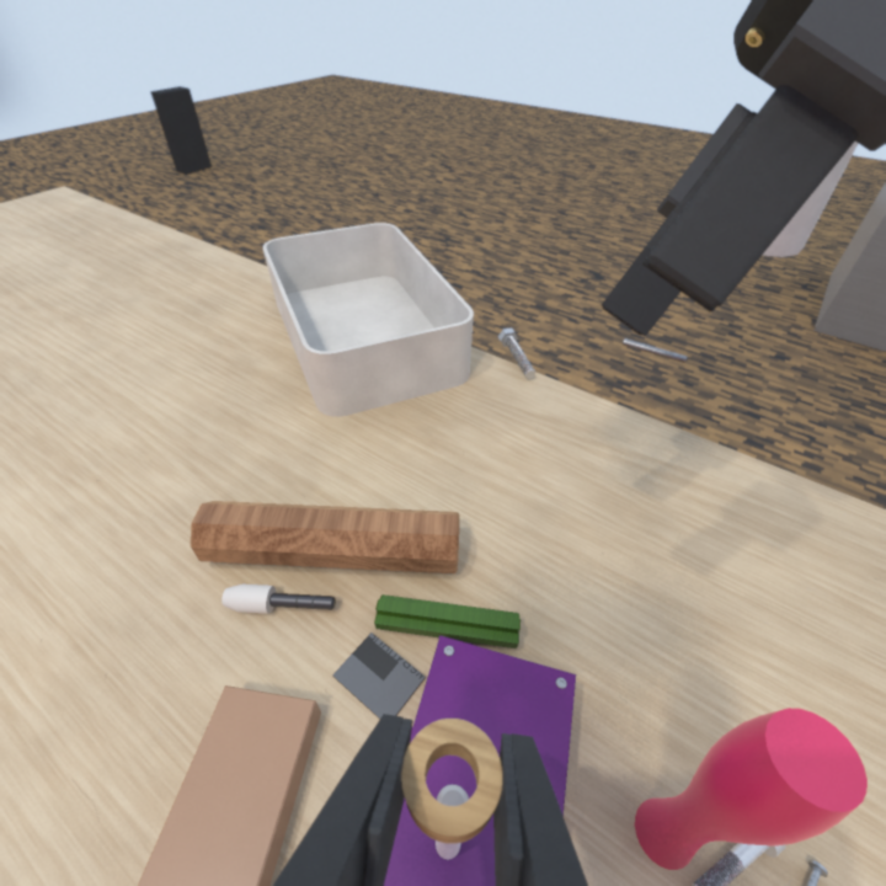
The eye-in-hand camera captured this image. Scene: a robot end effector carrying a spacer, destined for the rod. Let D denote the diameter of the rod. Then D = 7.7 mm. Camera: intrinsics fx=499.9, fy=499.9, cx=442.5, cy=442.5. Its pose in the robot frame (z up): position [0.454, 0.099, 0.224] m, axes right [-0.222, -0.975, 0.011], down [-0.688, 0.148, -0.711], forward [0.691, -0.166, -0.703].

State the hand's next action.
It's lined up and straight, so guide it straight on.
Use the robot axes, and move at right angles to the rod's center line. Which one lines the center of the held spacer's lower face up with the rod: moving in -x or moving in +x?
-x
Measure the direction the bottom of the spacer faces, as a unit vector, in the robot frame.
[0.00, -0.01, -1.00]
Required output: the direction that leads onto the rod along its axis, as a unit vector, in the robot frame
[0.00, 0.00, -1.00]
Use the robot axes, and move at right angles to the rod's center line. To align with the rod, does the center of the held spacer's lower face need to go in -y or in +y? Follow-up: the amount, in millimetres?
-y, 1 mm
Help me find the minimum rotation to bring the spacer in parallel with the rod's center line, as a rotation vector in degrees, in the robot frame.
[0, 0, 0]
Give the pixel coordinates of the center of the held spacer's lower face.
(451, 784)
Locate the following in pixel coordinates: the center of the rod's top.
(453, 803)
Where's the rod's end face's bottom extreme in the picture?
(453, 817)
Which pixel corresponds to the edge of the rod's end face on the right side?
(464, 803)
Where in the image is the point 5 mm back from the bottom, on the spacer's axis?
(451, 778)
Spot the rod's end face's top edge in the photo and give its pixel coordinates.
(452, 789)
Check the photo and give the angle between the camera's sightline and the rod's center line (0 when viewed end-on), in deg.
10°
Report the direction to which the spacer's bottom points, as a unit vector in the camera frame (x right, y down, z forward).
[-0.01, 0.71, 0.70]
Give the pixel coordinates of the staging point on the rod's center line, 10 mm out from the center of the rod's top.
(454, 794)
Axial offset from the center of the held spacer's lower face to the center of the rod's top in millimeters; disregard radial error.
Unclear when looking along the axis: probably 5 to 20 mm. A side view would settle it.
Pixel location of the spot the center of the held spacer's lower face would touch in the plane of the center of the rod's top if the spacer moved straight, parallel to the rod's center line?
(449, 799)
